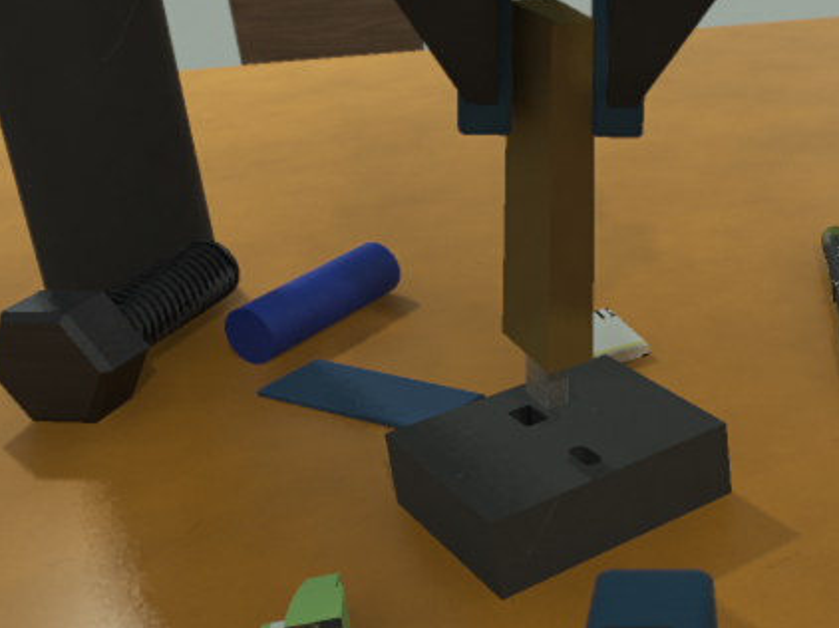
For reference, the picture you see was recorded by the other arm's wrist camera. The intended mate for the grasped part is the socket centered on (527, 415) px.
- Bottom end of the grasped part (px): [546, 396]
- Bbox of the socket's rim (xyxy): [506, 404, 549, 427]
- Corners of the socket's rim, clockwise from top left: [506, 412], [529, 404], [549, 418], [526, 427]
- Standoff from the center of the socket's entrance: 10.0 mm
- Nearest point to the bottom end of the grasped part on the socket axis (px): [522, 375]
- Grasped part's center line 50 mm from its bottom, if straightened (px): [517, 174]
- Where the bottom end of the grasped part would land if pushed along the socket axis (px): [552, 437]
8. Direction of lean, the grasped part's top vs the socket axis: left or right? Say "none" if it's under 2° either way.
Right
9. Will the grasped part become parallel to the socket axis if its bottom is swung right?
Yes
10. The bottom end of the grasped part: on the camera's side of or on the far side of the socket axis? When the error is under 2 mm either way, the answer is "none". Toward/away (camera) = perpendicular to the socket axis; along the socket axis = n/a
Camera's side
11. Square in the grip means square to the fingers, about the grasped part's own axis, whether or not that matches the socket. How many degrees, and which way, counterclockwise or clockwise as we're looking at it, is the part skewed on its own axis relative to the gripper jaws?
29 degrees counterclockwise
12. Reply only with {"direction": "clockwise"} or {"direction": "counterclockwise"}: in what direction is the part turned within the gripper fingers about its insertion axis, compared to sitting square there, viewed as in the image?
{"direction": "counterclockwise"}
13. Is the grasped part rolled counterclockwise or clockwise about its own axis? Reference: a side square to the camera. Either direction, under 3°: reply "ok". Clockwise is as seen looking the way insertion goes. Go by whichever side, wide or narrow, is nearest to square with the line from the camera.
Counterclockwise
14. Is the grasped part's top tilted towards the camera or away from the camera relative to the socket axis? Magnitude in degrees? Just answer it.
Towards, 8°
